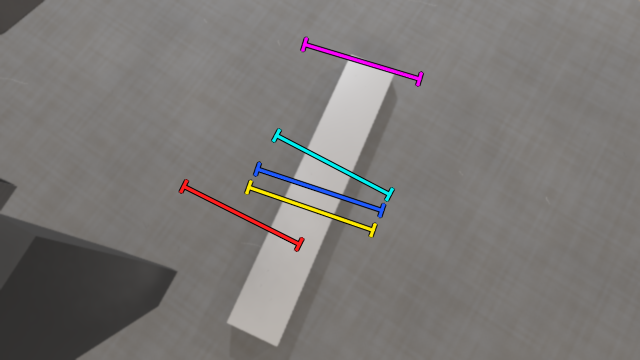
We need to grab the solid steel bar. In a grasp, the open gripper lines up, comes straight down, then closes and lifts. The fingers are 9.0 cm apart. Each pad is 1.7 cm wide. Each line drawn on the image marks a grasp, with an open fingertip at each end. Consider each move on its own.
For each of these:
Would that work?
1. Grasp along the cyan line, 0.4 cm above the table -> Yes.
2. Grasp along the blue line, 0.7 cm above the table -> Yes.
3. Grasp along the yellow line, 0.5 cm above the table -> Yes.
